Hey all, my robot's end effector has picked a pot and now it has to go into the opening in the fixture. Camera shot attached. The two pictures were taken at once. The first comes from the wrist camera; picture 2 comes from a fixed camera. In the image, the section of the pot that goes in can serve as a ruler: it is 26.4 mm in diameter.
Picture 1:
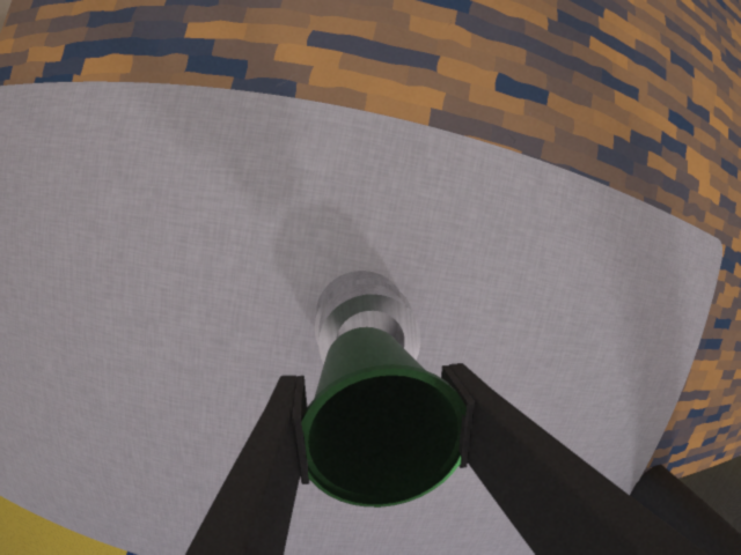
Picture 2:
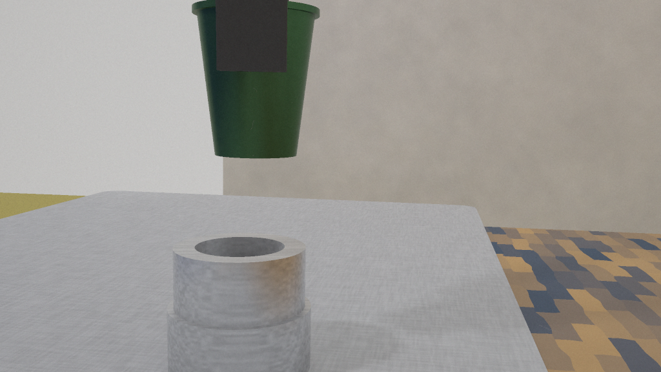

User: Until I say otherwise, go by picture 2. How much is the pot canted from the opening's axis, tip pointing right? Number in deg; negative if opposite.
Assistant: 0
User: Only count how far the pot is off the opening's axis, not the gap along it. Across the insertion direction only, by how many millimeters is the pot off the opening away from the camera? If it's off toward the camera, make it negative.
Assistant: +5.0 mm
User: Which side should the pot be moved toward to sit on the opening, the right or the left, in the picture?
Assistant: left
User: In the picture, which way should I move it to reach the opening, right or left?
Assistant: left
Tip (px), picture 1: (364, 364)
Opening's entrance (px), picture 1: (370, 344)
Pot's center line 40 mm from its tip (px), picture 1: (382, 431)
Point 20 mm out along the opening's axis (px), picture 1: (377, 364)
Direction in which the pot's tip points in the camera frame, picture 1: [-0.12, -0.20, 0.97]
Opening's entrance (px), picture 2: (240, 246)
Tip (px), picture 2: (256, 154)
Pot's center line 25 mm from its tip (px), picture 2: (256, 77)
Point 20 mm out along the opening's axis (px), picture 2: (240, 184)
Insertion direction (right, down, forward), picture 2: [-0.02, 0.99, 0.13]
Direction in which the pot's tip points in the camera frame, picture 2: [-0.02, 0.99, 0.13]
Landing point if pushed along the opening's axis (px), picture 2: (255, 242)
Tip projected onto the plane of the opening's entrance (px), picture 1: (357, 334)
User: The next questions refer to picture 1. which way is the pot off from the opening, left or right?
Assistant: left
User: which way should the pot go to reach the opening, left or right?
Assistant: right
